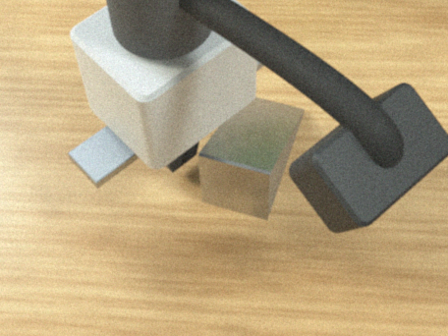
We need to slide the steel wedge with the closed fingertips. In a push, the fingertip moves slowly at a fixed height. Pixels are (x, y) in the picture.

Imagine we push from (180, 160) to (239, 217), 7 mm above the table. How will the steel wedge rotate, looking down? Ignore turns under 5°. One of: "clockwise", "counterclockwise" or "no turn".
counterclockwise
